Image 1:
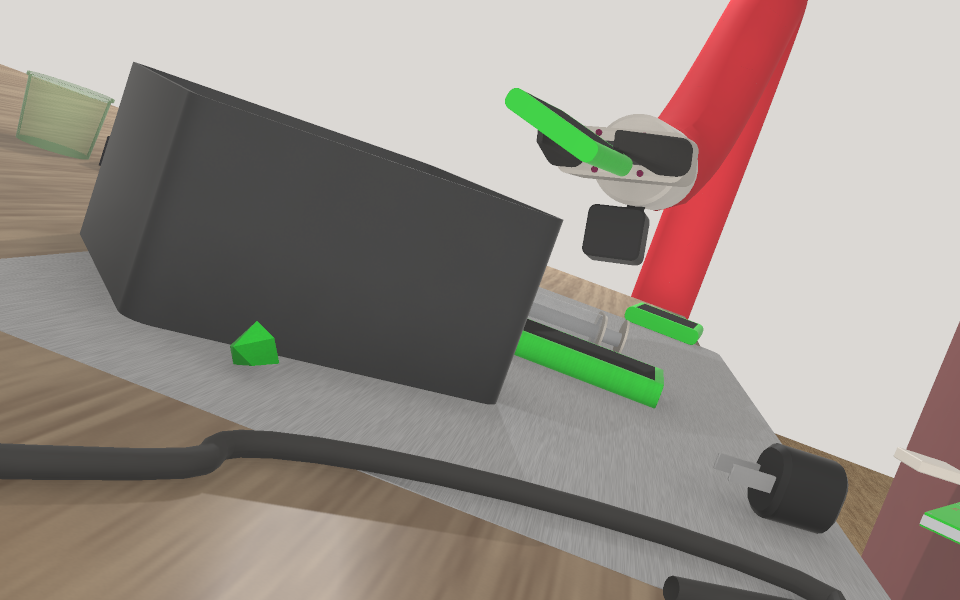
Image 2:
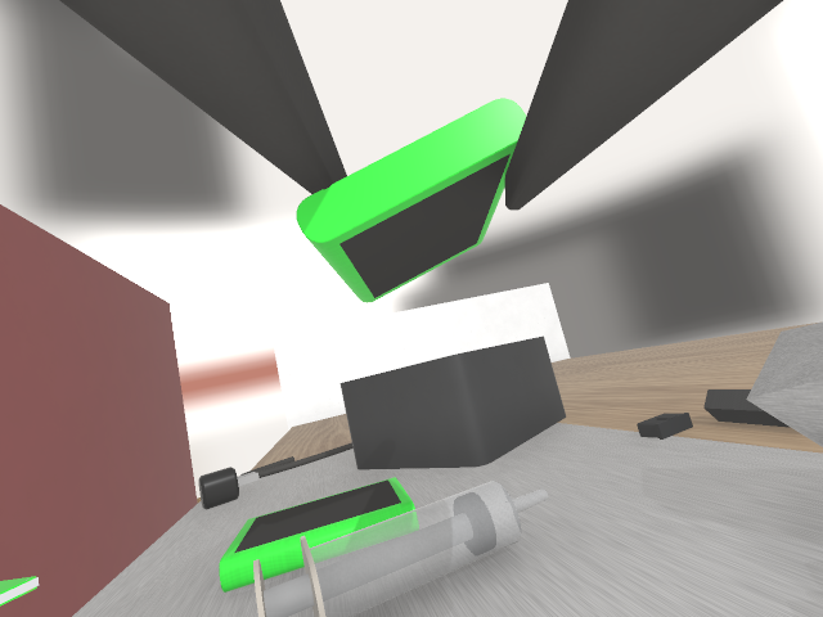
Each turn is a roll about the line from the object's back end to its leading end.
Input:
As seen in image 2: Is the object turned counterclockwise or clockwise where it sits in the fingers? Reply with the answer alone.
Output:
Counterclockwise
